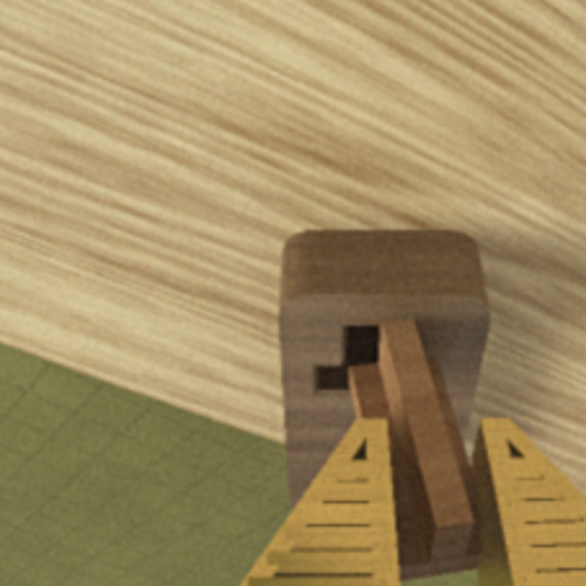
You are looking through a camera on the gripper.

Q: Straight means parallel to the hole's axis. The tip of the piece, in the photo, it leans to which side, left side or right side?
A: left
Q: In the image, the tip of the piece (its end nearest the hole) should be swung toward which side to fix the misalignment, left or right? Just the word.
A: right
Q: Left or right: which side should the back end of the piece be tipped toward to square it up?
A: Left
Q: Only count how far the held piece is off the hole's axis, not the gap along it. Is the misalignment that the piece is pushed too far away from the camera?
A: No
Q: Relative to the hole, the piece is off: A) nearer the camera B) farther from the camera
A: A
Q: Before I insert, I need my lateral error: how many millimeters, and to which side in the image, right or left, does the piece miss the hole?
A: 4 mm, right
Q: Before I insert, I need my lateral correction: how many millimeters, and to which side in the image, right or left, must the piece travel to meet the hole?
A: 4 mm, left
